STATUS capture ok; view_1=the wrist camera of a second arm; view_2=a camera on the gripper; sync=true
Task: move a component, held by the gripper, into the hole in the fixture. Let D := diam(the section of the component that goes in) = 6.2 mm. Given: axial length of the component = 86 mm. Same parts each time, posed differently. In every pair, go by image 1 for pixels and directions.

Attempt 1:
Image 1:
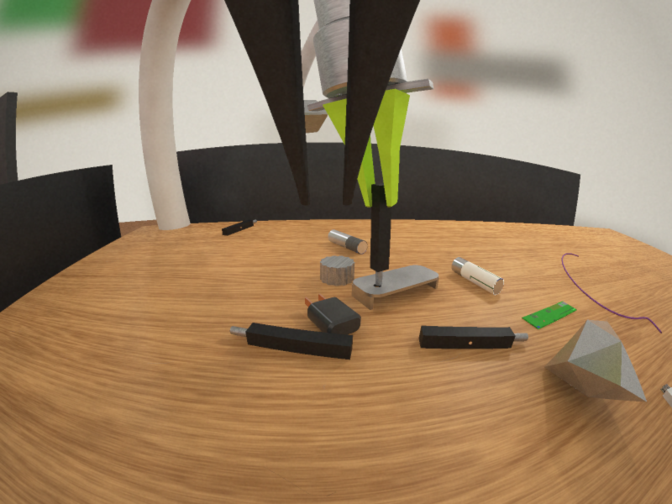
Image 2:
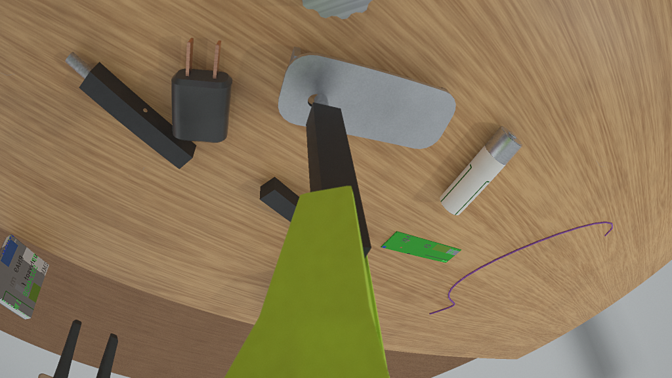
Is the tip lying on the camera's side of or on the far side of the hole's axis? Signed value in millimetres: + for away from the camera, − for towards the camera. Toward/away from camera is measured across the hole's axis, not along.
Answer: 2.4
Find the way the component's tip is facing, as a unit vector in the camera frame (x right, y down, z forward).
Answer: [0.02, 0.94, 0.34]

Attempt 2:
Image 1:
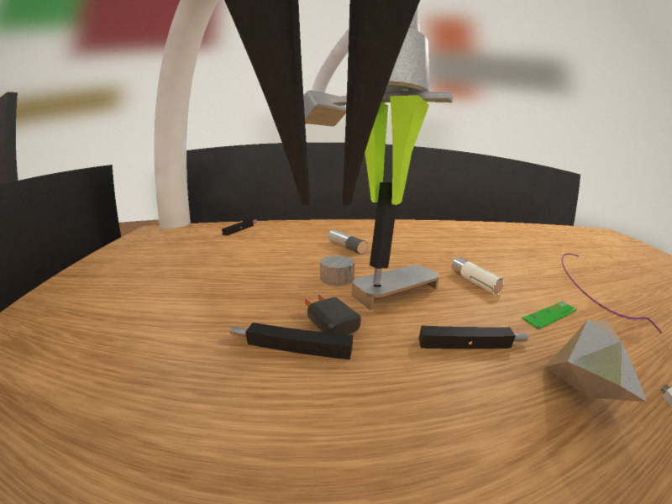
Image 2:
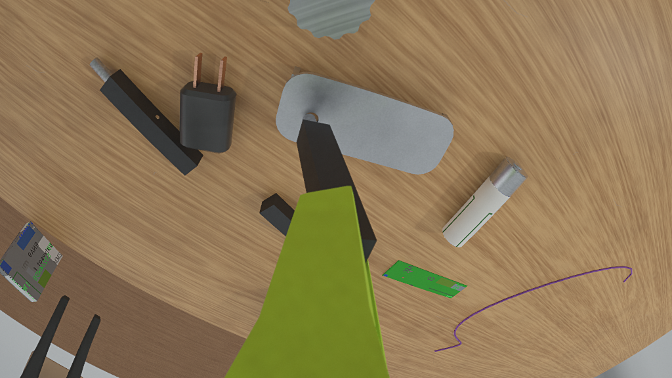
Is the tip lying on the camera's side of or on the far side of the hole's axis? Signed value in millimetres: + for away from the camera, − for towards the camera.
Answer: -0.4
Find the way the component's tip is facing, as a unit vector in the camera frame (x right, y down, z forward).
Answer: [-0.11, 0.98, 0.16]

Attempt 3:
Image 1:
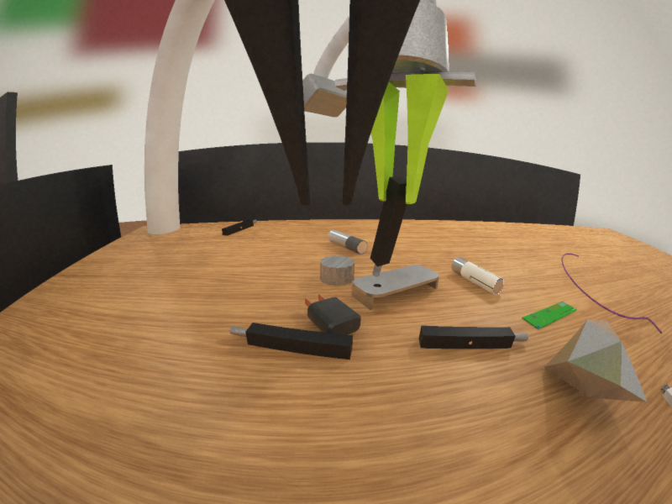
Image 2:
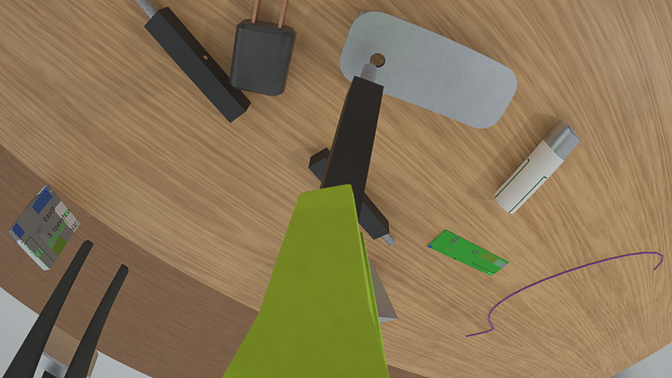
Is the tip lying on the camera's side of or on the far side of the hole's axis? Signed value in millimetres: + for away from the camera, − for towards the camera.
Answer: -3.3
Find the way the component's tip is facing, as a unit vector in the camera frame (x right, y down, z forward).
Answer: [-0.11, 0.78, 0.62]
